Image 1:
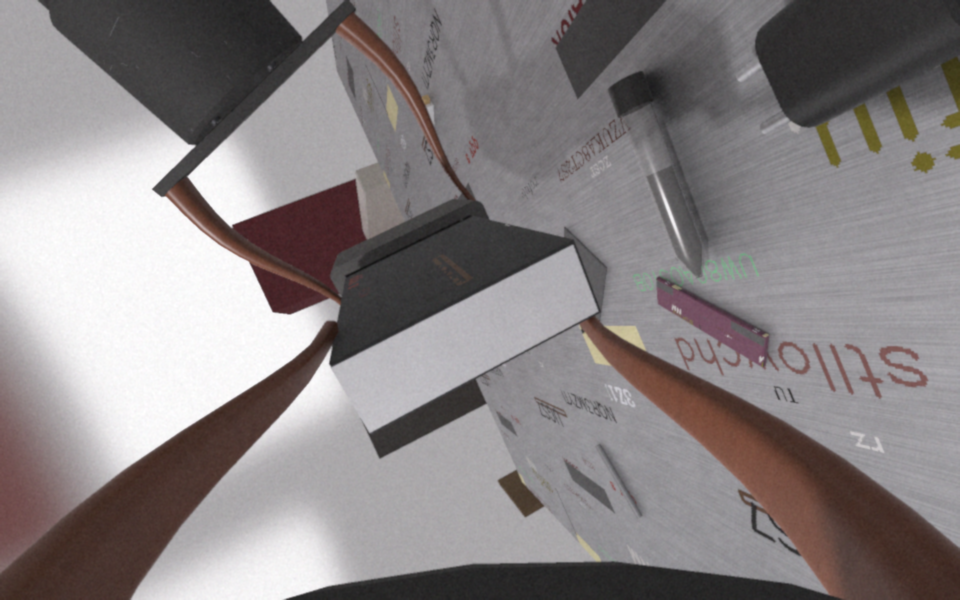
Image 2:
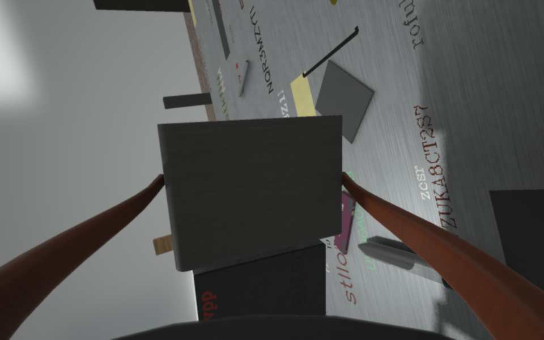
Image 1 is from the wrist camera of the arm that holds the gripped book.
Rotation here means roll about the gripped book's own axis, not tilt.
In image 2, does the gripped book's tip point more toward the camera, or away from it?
Toward
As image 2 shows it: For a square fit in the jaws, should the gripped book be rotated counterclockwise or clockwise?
Counterclockwise
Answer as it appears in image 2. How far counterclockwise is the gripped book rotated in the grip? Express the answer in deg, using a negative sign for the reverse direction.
-22
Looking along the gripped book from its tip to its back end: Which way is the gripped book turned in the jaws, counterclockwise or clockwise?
Clockwise
